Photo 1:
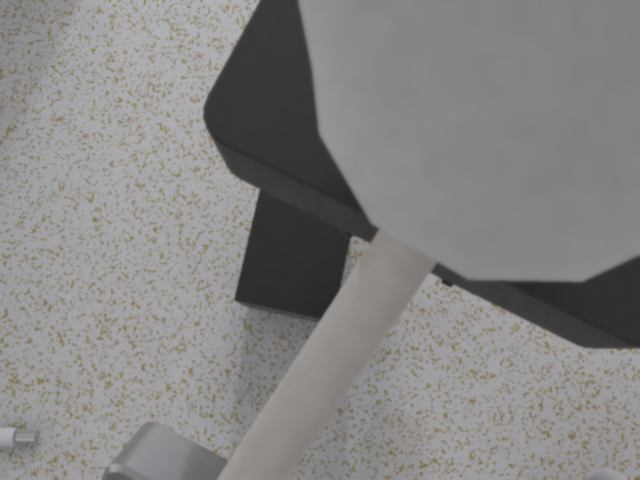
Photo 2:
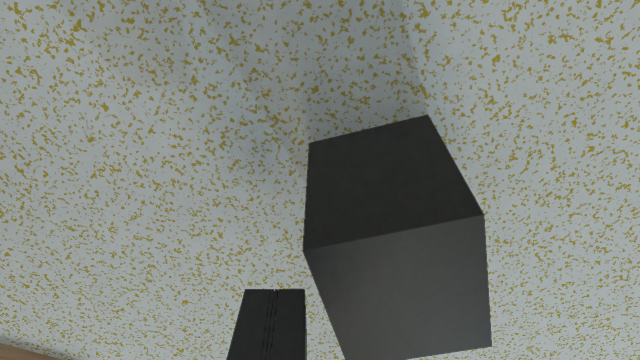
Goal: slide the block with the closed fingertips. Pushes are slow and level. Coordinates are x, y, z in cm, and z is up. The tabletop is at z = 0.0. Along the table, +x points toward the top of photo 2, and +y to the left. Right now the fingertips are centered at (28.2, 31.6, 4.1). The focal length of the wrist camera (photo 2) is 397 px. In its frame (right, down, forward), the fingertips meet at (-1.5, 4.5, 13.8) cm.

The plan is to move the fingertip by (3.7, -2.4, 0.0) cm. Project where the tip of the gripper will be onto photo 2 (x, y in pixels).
(349, 228)

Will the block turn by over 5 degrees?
Yes

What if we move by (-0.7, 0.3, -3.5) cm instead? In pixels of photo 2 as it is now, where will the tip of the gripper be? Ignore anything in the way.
(278, 255)

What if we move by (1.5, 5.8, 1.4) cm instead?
(74, 315)

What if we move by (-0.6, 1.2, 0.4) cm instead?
(241, 329)

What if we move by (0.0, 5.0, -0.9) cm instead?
(143, 289)

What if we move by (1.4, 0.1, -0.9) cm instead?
(274, 264)
